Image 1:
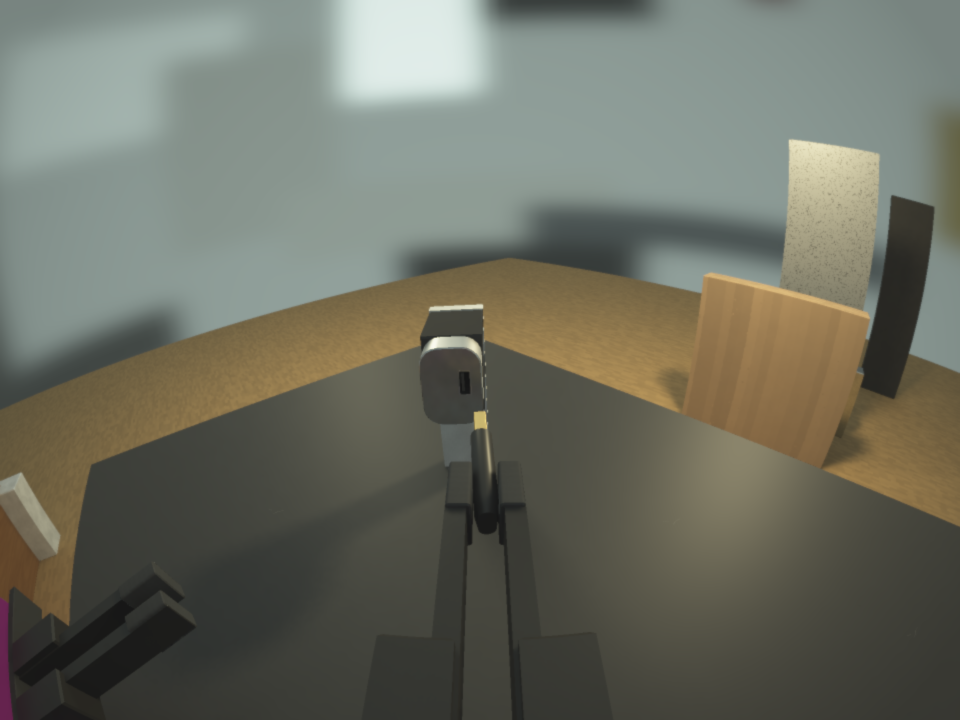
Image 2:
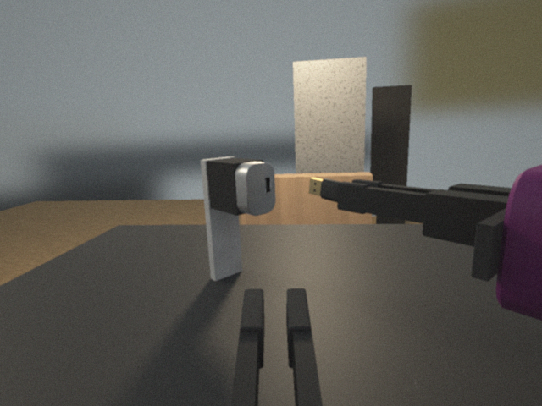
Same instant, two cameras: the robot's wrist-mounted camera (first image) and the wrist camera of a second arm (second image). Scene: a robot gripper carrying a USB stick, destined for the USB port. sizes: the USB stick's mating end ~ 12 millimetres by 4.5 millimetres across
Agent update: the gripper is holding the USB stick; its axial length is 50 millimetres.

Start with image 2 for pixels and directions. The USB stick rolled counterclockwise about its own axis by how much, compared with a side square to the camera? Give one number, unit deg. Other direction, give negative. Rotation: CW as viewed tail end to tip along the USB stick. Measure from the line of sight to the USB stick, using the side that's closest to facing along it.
16
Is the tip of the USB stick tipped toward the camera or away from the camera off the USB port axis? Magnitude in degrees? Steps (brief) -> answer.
Tip at (311, 185)
20 mm back along its center line: (332, 190)
If it were straight, that would be at (331, 188)
The difference has a component of 1.2 px away from the camera
At about 0.86 px/mm, that's 1.2 / 0.86 = 1.4 mm
Its tail end leans asin(1.4 / 20) = 4° that way, so its tip points toward the camera
Answer: 4 deg toward
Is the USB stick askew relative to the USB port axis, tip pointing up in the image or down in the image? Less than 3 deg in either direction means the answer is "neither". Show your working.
Tip at (311, 185)
20 mm back along its center line: (332, 190)
If it were straight, that would be at (331, 188)
The difference has a component of 2.3 px down in the image
At about 1.38 px/mm, that's 2.3 / 1.38 = 1.7 mm
Its tail end leans asin(1.7 / 20) = 5° that way, so its tip points up in the image
Answer: Up
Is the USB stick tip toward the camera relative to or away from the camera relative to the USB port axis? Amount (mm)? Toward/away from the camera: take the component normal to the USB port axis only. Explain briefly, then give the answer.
Image 2: tip at (311, 185), USB port at (267, 185)
Image 1: tip at (479, 423), USB port at (464, 383)
Let g be the gap along the axis, d the offset away from image 2's camera, and s the offset downward in image 2
s ≈ -4.7 mm
In image 2 it looks 32.7 mm out along the axis: 0.66 g + 0.75 d + 0.01 s = 32.7
In image 1 it looks 7.2 mm across the axis (right is positive): 0.99 d - 0.11 s = 7.2
Solving: g = 41.9 mm, d = 6.8 mm
Answer: 6.8 mm away
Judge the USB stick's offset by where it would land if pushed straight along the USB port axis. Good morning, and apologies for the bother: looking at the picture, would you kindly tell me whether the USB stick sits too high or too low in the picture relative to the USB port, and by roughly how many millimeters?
Too high, by 4.7 mm
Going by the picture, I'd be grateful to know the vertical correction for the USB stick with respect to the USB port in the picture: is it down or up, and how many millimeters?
Down, 4.7 mm
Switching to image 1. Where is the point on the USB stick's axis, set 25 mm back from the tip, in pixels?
(483, 467)
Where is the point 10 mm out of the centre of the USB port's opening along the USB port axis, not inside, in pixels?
(463, 392)
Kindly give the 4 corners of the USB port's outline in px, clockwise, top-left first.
(458, 371), (469, 371), (470, 394), (460, 394)
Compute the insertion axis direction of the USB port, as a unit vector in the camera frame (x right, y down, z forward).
[0.00, -0.40, 0.92]
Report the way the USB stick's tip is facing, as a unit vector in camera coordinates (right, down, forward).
[-0.05, -0.49, 0.87]
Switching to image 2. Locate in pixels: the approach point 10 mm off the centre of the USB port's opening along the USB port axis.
(275, 186)
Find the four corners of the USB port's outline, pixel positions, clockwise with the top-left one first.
(265, 177), (269, 177), (270, 191), (265, 192)
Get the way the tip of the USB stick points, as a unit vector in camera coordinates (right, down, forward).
[-0.70, -0.23, 0.68]
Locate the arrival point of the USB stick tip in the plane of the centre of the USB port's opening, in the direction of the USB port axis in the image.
(274, 180)
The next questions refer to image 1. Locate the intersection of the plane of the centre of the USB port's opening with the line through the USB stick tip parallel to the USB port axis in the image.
(480, 377)
